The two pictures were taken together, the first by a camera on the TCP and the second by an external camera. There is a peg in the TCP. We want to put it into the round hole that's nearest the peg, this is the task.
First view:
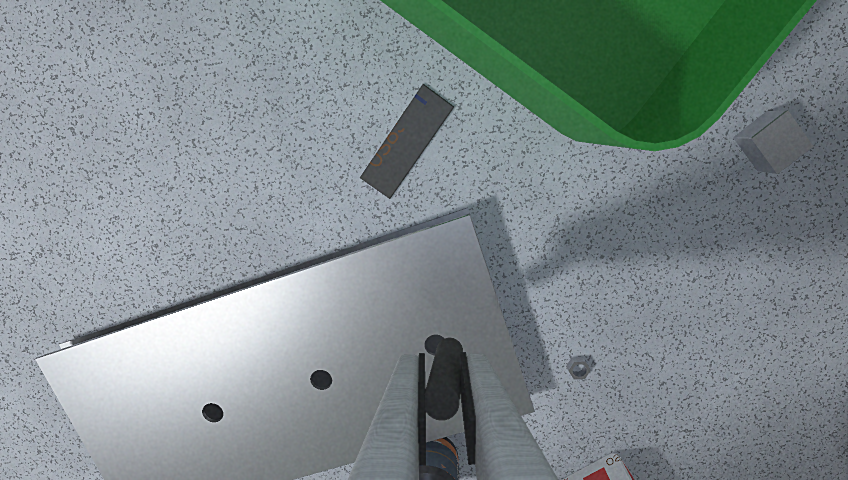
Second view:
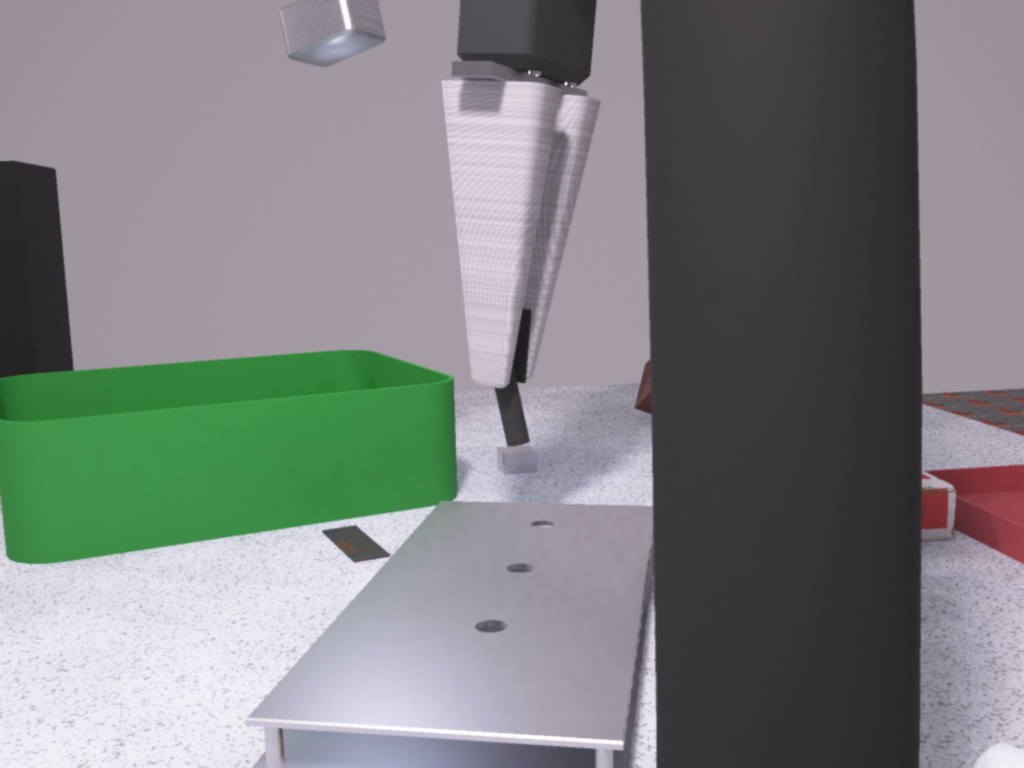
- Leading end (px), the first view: (449, 350)
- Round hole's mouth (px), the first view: (435, 345)
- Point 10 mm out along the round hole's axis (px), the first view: (435, 355)
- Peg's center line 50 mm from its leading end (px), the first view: (441, 399)
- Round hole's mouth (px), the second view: (542, 524)
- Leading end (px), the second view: (518, 443)
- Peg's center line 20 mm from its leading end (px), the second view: (509, 399)
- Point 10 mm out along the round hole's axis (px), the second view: (541, 502)
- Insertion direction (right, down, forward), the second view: [0.02, 0.99, 0.16]
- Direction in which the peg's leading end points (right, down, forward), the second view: [0.21, 0.97, 0.12]
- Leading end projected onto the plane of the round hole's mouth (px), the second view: (520, 517)
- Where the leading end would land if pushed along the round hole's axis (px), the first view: (448, 317)
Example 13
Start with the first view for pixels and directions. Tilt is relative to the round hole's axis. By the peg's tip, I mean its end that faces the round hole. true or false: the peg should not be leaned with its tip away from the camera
true
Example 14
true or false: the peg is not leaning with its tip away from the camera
false
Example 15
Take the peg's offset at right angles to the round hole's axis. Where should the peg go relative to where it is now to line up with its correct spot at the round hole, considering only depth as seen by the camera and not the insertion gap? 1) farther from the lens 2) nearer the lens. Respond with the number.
1
